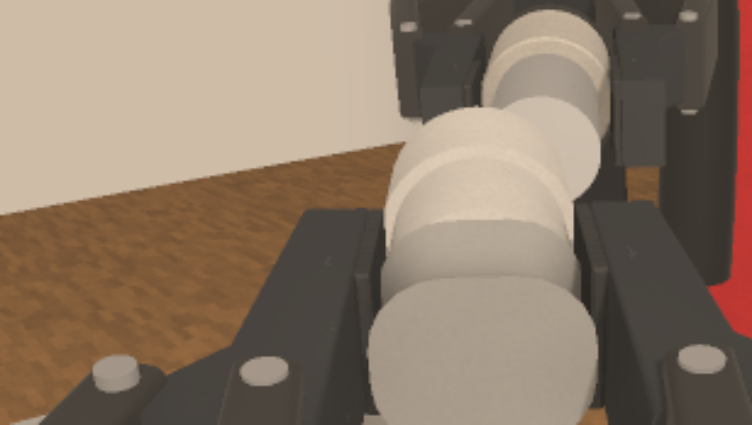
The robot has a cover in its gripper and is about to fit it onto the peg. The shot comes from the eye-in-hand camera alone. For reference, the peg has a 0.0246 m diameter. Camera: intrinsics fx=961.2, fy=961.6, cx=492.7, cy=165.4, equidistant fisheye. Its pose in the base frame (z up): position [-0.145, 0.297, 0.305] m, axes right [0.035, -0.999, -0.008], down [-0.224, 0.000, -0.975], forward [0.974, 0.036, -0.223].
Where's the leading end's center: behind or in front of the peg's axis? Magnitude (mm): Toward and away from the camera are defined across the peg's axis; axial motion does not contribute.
In front, 3.2 mm
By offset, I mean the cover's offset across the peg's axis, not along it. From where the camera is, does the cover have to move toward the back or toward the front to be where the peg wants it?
back
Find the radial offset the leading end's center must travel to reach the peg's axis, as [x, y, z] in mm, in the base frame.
[0.3, -9.7, -4.9]
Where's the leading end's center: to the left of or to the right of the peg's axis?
Left
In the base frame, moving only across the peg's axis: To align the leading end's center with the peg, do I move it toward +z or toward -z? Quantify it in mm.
-z, 4.9 mm
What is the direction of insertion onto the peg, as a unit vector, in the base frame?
[0.99, -0.05, 0.15]
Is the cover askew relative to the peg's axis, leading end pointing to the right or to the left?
Left
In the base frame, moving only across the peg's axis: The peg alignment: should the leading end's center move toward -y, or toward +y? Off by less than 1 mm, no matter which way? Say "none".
-y
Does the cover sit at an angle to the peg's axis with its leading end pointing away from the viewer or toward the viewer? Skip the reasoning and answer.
Away
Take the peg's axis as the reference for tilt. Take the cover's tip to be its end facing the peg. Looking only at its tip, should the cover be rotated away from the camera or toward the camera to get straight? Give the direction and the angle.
Toward the camera, 3°
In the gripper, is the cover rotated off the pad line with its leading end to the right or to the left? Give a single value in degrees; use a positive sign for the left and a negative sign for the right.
0
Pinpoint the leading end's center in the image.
(478, 191)
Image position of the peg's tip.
(541, 153)
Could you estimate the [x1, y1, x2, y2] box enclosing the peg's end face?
[481, 96, 600, 208]
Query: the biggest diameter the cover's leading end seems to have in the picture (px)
175 px
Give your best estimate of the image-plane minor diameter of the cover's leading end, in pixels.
163 px
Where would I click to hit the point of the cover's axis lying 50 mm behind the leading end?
(482, 331)
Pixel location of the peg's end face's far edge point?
(531, 207)
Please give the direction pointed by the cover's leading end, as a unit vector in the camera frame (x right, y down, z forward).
[-0.02, -0.33, 0.94]
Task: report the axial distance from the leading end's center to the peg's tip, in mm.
31.6 mm
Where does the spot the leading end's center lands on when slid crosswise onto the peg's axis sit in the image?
(534, 218)
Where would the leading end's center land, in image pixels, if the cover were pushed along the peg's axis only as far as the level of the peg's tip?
(493, 130)
